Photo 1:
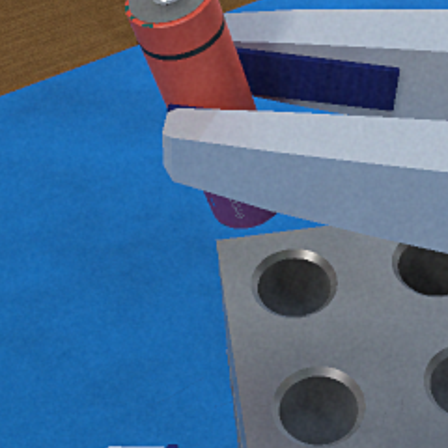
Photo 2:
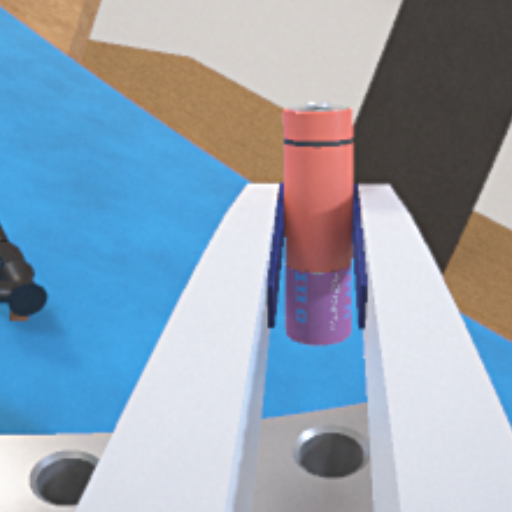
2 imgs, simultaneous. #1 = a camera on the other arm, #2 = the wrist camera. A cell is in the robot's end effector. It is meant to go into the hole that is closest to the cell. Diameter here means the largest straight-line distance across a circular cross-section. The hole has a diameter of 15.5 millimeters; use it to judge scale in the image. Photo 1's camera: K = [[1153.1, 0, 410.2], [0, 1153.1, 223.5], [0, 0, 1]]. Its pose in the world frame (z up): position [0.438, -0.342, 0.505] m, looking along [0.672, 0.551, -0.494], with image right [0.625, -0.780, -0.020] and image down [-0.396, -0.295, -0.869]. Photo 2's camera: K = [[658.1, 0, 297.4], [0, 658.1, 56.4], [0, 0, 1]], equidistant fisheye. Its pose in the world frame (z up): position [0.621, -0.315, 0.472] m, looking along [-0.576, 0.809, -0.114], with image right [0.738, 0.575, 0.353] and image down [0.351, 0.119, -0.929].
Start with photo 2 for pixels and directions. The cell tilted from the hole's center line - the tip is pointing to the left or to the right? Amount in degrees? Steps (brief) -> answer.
Tip at (318, 333)
50 mm back along its center line: (317, 107)
If it were straight, that would be at (321, 117)
The difference has a component of 4.8 px to the left
At about 5.04 px/mm, that's 4.8 / 5.04 = 1.0 mm
Its rear end leans asin(1.0 / 50) = 1° that way, so its tip points to the right
=> Right, 1 deg
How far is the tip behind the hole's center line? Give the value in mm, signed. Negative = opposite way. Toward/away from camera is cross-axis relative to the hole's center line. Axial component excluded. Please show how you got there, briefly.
Photo 2: tip at (318, 333), hole at (331, 450)
Photo 1: tip at (249, 200), hole at (294, 282)
Let g be the gap along the axis, d the offset away from photo 2's camera, and s the offset to the right in photo 2
s ≈ -3.8 mm
In photo 2 it looks 26.2 mm out along the axis: 0.69 g + 0.72 d + 0.01 s = 26.2
In photo 1 it looks -8.2 mm across the axis (right is positive): -0.99 d + 0.14 s = -8.2
Solving: g = 29.9 mm, d = 7.7 mm
=> 7.7
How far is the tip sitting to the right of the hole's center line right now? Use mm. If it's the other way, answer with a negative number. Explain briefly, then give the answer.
Tip at (318, 333), hole at (331, 450)
Gap along the axis ≈ 29.9 mm
Pushed straight in, it lands at (316, 428)
Its miss has a component of 15.9 px to the left
Scale that way ≈ 4.22 px/mm
Offset = 15.9 / 4.22 = 3.8 mm
=> -3.8
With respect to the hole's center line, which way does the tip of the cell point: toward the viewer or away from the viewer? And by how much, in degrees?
Toward, 12 deg
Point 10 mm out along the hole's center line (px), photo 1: (293, 253)
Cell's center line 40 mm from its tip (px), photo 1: (187, 43)
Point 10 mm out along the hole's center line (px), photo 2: (332, 421)
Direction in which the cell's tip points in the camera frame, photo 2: [0.01, 1.00, 0.00]
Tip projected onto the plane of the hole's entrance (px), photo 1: (255, 294)
